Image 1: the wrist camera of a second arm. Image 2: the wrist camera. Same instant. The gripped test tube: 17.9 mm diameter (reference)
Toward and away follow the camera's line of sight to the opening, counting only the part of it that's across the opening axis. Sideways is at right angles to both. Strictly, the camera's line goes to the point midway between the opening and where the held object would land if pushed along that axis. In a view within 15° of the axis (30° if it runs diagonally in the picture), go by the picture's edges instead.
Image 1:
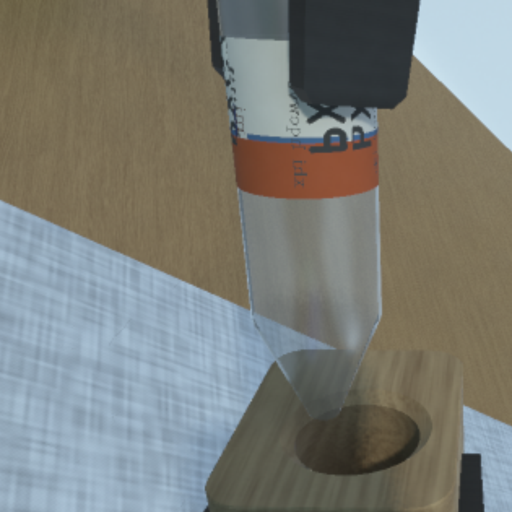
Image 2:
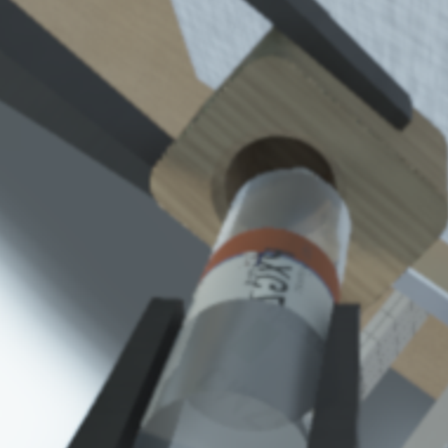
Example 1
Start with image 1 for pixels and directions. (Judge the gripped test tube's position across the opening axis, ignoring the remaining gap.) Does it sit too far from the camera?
Yes.

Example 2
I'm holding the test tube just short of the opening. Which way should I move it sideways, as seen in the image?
Right.

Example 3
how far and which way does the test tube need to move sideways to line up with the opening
4.6 mm right

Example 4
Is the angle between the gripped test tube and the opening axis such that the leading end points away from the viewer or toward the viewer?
Toward

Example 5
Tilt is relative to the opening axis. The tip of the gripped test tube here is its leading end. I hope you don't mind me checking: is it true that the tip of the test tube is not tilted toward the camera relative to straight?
No

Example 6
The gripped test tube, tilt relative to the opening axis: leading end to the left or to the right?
Left

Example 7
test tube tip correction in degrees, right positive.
2
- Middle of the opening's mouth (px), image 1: [357, 428]
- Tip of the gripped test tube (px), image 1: [324, 412]
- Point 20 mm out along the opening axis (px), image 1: [346, 308]
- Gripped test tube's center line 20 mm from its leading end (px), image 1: [316, 288]
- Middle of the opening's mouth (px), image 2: [278, 193]
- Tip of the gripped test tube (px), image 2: [301, 181]
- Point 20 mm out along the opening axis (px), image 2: [258, 243]
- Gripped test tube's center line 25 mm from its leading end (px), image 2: [281, 254]
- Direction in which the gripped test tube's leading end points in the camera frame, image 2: [0.00, -0.35, 0.94]
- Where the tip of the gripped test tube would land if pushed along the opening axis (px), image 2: [303, 176]
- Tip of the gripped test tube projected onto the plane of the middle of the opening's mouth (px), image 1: [325, 423]
